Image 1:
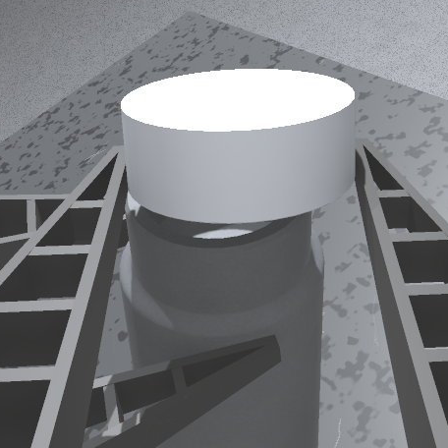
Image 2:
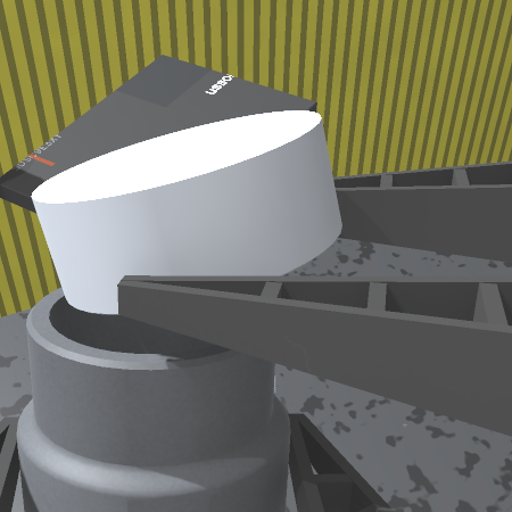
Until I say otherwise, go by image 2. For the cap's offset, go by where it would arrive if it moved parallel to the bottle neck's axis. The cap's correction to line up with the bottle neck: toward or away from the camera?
Toward

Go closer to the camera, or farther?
Closer.

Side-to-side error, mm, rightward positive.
9.0 mm

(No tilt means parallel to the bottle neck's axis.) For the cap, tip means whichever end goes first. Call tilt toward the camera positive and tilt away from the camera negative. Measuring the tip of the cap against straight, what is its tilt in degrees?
+3°

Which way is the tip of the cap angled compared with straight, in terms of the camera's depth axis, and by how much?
Toward the camera, 3°

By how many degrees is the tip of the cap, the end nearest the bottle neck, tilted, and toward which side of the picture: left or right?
15° to the right
